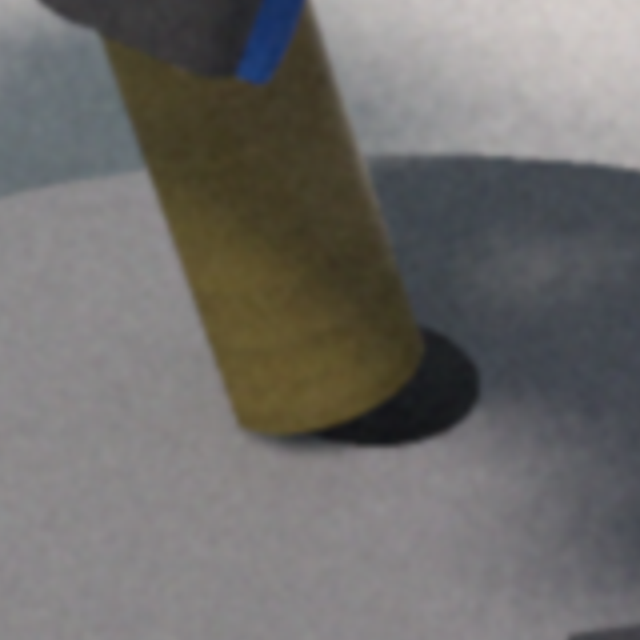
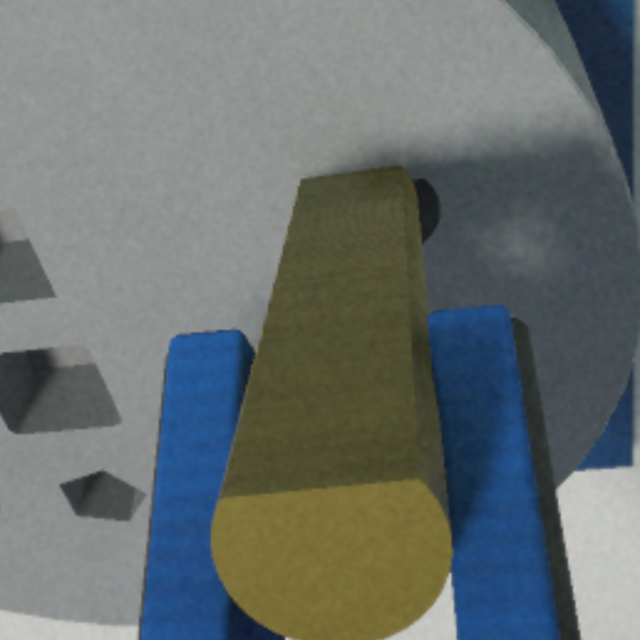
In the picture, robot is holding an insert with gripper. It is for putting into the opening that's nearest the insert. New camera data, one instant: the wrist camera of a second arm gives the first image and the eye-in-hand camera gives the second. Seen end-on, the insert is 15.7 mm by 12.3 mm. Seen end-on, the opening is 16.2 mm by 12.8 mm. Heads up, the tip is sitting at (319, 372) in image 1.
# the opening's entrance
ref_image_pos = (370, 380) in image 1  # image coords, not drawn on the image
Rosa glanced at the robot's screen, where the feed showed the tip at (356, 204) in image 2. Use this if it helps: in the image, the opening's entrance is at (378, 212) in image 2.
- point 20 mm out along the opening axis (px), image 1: (383, 153)
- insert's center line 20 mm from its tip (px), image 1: (239, 136)
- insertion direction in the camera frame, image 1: [-0.01, 0.76, 0.65]
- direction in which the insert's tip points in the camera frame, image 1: [0.31, 0.80, 0.52]
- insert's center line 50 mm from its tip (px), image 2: (339, 431)
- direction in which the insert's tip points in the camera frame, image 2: [0.08, -0.26, 0.96]
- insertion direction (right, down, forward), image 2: [0.04, -0.57, 0.82]
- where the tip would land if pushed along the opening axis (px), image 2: (356, 195)
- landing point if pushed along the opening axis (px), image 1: (318, 391)
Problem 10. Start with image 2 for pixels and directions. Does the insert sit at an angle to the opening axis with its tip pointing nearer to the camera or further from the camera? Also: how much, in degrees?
further, 20 degrees
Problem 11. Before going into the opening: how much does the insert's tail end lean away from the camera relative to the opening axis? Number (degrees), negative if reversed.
-20
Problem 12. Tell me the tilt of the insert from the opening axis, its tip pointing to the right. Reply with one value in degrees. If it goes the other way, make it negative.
1
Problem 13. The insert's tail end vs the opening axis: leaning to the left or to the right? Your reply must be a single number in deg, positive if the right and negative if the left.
-1
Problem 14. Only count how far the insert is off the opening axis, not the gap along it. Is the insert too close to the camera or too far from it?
Too close
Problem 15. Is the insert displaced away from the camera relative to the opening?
No
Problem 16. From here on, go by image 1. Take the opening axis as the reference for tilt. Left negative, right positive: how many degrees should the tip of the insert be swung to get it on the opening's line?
-19°
